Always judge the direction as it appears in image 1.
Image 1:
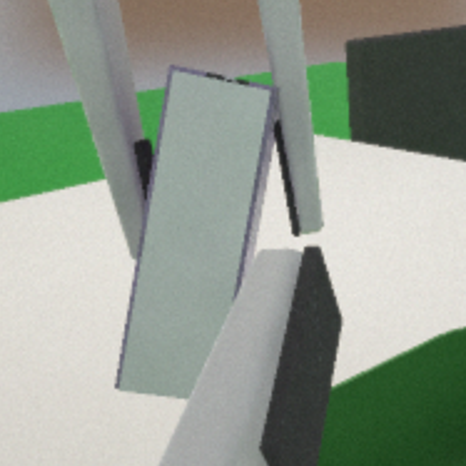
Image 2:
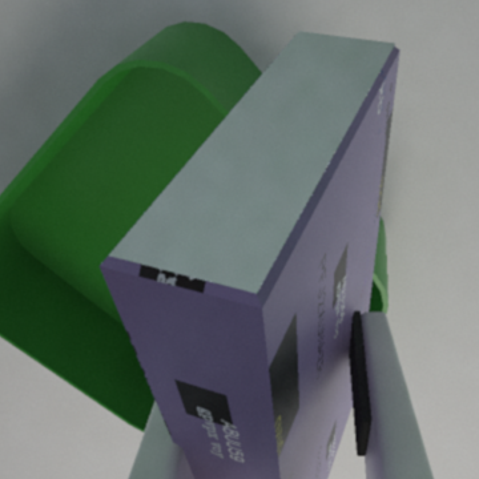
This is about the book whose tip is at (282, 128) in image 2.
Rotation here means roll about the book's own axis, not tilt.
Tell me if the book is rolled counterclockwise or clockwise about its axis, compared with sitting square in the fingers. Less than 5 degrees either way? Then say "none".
clockwise
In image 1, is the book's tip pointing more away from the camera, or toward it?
toward
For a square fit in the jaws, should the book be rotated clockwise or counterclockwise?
counterclockwise
